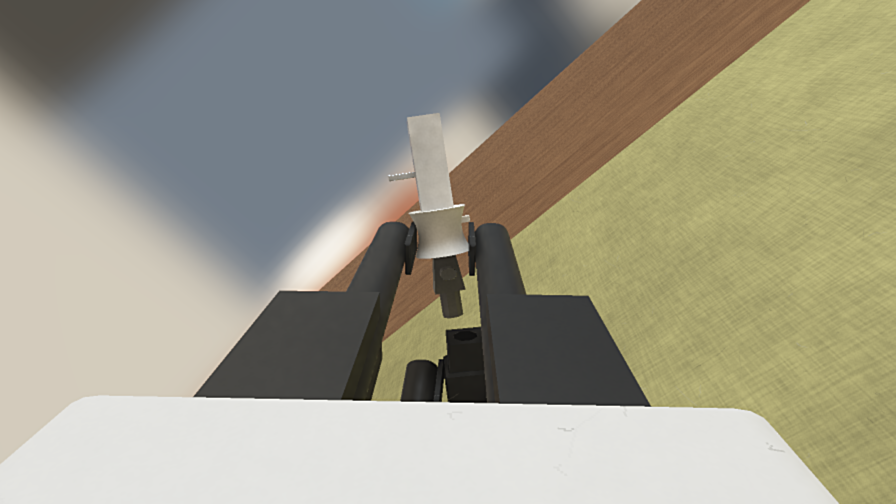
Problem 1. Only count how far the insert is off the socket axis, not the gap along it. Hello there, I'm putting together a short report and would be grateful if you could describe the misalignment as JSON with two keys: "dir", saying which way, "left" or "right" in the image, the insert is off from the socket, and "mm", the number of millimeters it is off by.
{"dir": "left", "mm": 3.9}
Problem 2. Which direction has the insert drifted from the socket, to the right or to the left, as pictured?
It has drifted to the left.
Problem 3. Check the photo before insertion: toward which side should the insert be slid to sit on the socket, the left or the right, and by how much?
The right, 3.9 mm
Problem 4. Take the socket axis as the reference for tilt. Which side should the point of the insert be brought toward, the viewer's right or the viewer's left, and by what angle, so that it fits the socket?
The viewer's left, 5°
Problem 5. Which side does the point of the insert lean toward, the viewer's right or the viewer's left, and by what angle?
The viewer's right, 5°
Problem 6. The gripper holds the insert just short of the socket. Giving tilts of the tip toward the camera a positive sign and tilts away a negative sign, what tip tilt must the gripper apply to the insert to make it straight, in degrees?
-7°
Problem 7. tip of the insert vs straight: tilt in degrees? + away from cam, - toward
-7°
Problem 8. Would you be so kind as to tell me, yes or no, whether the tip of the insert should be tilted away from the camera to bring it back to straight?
Yes
